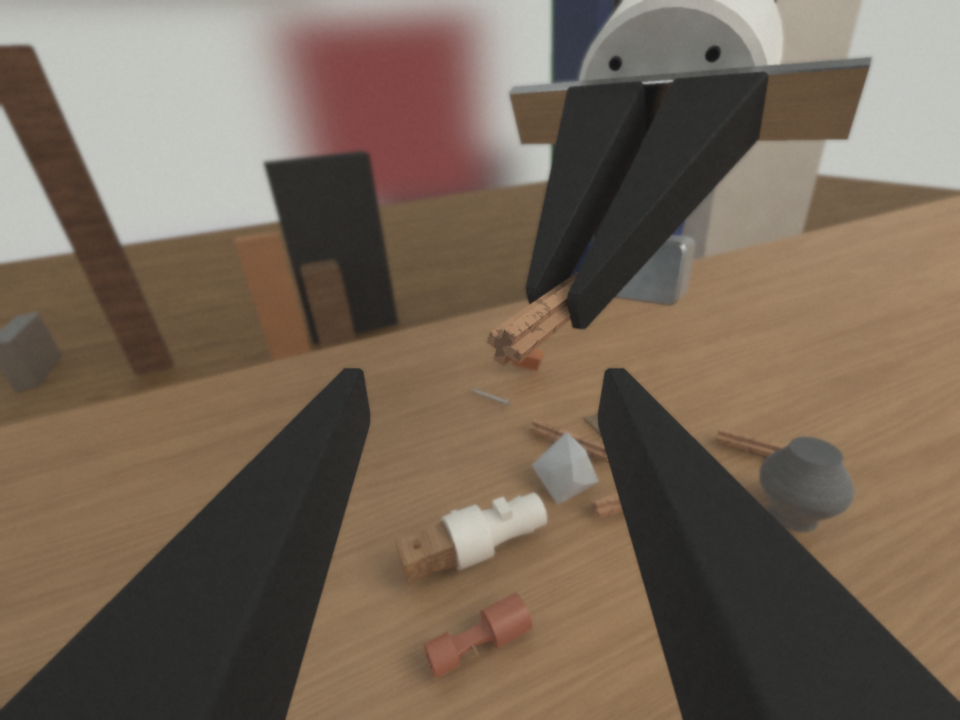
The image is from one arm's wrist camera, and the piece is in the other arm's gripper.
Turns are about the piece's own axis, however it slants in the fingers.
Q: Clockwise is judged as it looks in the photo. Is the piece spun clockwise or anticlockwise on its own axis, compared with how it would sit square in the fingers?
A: clockwise

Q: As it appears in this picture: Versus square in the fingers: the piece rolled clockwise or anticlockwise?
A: clockwise

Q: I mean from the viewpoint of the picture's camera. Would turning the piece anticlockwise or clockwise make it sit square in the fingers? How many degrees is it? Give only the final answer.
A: anticlockwise, 23°
